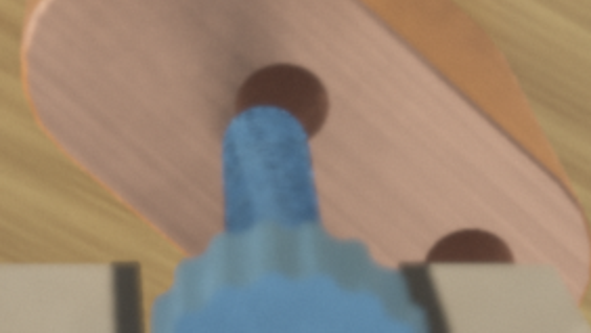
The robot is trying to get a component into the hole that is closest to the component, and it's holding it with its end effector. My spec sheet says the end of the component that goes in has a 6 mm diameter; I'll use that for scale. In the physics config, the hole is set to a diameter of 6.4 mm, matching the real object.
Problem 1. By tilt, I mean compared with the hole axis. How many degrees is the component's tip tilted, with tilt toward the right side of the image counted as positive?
1.7°
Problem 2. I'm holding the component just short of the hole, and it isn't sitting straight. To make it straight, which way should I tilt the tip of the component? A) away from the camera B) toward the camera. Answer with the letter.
B
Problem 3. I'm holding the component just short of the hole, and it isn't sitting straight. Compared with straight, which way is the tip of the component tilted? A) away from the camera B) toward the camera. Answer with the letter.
A
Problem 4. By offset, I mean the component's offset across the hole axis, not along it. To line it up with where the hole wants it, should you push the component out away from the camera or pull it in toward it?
Pull in
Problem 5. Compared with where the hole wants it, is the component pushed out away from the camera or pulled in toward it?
Pushed out
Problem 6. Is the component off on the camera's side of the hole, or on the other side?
the other side
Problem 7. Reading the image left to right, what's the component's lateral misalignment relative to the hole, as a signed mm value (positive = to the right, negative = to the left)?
-2 mm
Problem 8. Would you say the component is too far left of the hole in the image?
Yes
